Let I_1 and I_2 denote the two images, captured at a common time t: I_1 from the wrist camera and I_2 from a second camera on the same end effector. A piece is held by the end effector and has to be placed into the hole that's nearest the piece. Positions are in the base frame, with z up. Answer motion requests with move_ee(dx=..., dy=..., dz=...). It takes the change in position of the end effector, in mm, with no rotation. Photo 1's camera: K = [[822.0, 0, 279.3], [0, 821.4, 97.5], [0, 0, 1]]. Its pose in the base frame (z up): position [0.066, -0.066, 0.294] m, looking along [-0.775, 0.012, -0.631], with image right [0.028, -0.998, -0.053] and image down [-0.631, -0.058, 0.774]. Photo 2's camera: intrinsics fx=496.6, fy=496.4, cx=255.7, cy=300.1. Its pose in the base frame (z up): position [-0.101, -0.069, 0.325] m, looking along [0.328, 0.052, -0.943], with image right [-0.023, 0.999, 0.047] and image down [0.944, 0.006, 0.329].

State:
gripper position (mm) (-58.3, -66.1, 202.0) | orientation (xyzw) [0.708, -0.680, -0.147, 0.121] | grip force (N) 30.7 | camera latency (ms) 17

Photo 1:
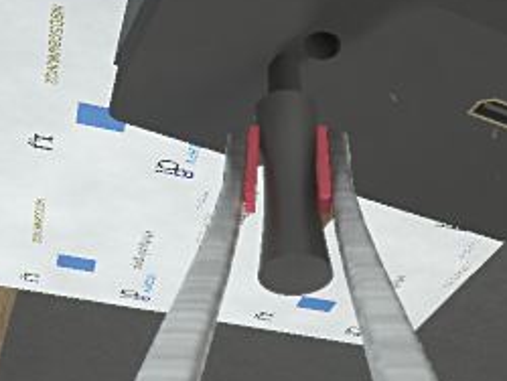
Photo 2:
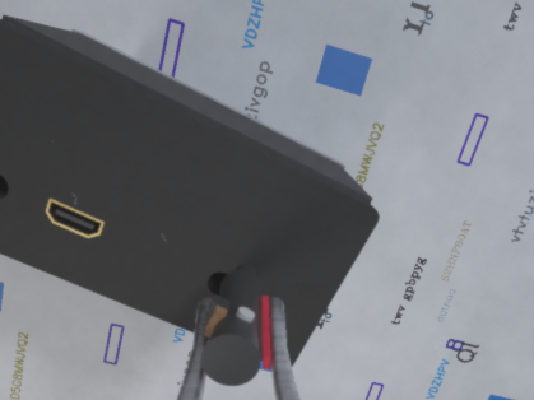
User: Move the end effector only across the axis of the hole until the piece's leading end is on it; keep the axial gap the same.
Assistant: move_ee(dx=4.2, dy=-7.7, dz=-0.7)
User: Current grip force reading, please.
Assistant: 30.7 N
